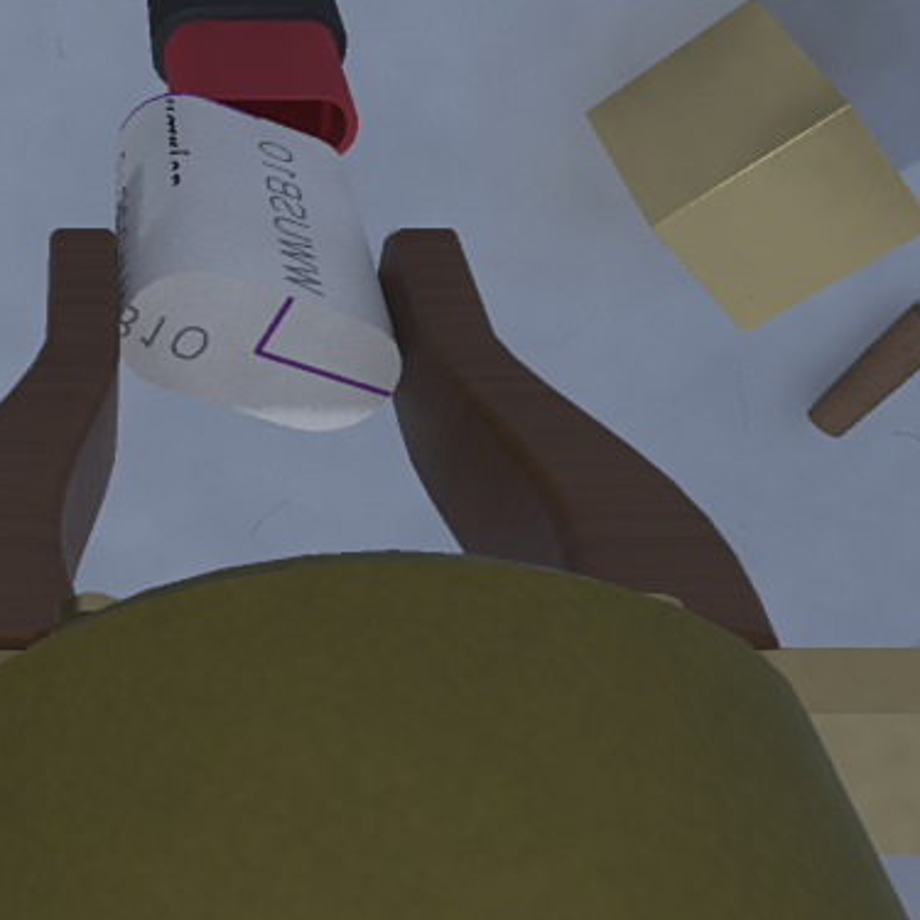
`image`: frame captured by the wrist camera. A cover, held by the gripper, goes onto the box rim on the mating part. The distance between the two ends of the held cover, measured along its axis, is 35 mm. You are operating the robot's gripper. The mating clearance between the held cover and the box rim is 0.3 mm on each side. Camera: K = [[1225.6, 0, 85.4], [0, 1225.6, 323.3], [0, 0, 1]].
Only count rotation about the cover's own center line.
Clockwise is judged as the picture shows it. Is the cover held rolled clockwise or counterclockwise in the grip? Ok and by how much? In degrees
clockwise, 22 degrees
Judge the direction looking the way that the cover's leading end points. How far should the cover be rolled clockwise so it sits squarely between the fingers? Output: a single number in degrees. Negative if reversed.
-22
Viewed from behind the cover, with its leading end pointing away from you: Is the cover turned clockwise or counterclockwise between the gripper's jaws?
clockwise
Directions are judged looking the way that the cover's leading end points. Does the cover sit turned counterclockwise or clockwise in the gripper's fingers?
clockwise
